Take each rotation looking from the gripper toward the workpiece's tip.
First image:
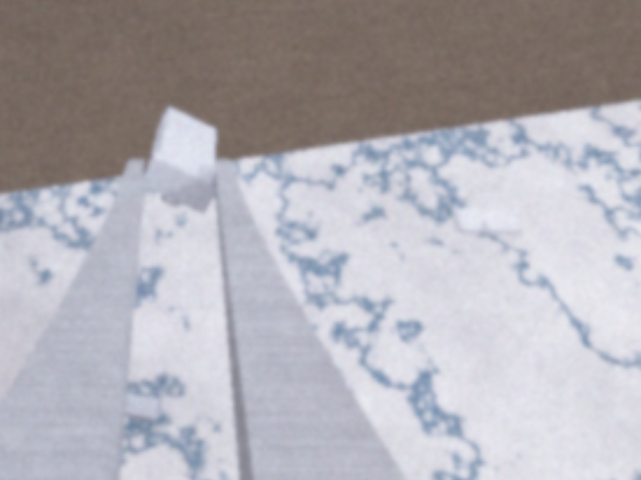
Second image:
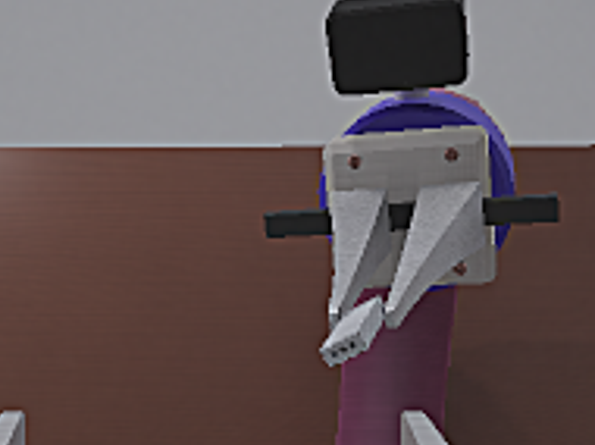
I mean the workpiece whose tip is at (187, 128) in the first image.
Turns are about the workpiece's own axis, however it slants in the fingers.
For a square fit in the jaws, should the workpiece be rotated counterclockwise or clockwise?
Counterclockwise
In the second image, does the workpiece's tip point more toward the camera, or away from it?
Toward
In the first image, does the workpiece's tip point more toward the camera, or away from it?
Away
